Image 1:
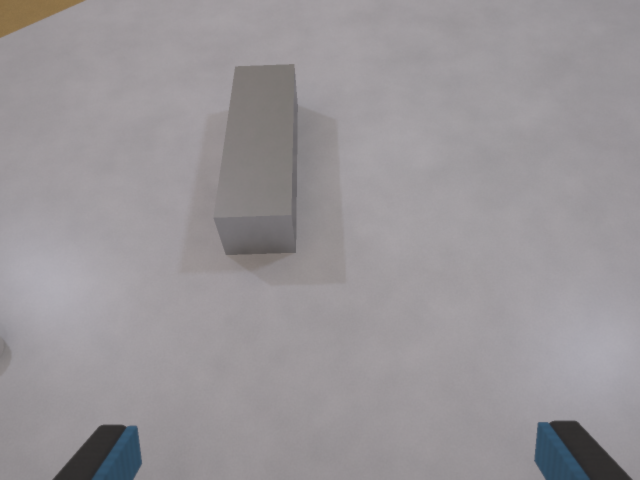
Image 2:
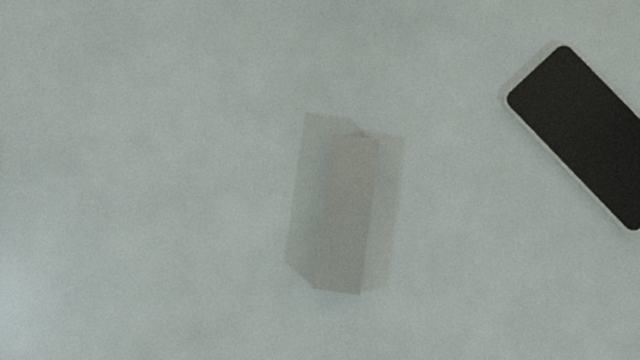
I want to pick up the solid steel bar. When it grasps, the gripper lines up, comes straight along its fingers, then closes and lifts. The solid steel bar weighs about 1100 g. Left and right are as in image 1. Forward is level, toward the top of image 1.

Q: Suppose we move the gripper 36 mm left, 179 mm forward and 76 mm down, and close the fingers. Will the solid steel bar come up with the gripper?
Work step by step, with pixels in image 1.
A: Open fingertips: (191, 141) and (339, 138)
Their height above the table: 28 mm
Way in: clear.
The fingers overlap it by 12 mm from their tips.
Width at the pads: 37 mm
Once gripped, the pads press on it head-on.
Weight: about 1100 g
Center of mass: (262, 151)
The pads can hold that.
Answer: Yes.

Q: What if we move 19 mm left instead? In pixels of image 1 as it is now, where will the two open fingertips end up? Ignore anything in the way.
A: (53, 444) and (444, 441)

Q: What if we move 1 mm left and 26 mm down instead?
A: (171, 470) and (497, 467)
